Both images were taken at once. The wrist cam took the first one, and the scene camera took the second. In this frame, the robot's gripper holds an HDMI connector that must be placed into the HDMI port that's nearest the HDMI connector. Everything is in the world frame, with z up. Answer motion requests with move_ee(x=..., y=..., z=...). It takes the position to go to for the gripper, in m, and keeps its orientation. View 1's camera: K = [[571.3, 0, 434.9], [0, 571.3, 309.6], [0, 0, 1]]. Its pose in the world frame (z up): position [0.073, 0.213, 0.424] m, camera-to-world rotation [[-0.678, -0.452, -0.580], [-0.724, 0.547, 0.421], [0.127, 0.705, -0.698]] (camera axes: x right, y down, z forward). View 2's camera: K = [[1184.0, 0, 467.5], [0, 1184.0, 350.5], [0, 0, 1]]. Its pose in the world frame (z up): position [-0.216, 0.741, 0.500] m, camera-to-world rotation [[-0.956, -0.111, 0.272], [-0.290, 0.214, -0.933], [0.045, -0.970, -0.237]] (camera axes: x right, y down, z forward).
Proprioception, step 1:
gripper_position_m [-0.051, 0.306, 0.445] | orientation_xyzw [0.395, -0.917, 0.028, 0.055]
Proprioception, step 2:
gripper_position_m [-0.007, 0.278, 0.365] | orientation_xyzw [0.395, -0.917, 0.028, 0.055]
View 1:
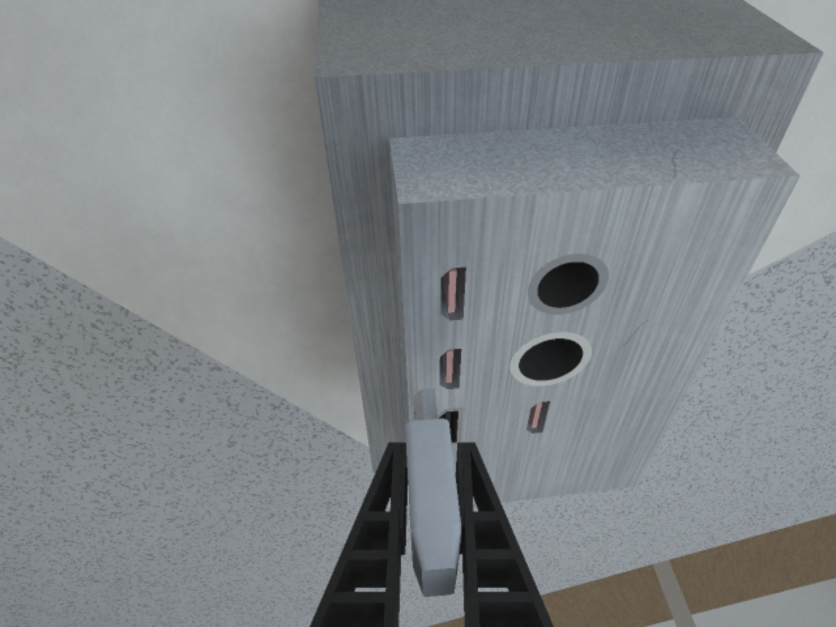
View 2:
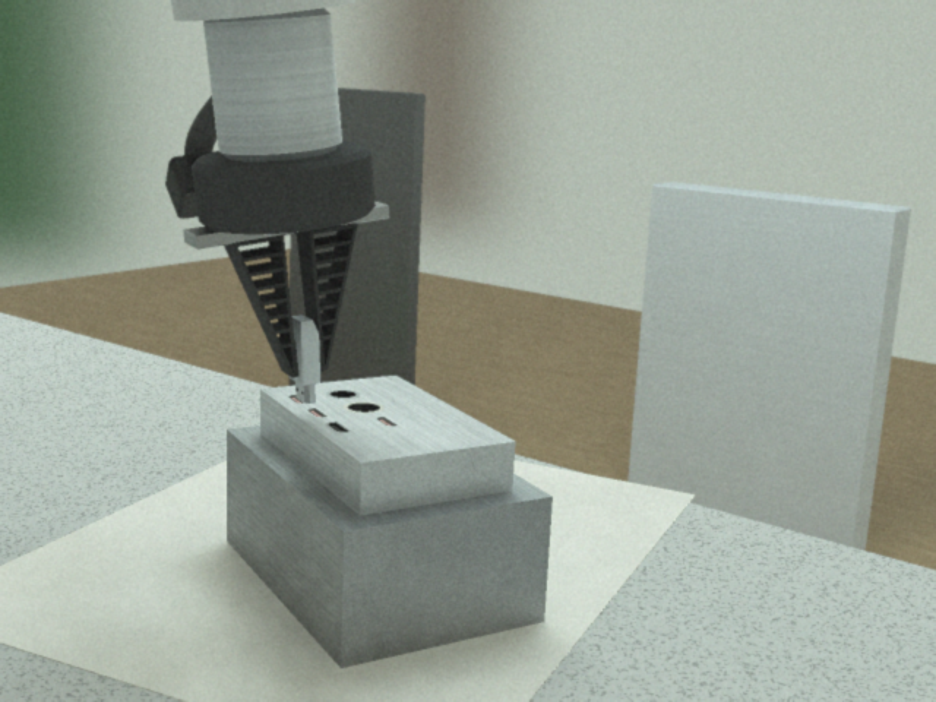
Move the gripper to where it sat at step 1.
move_ee(x=-0.051, y=0.306, z=0.445)

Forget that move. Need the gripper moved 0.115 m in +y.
move_ee(x=-0.007, y=0.393, z=0.365)
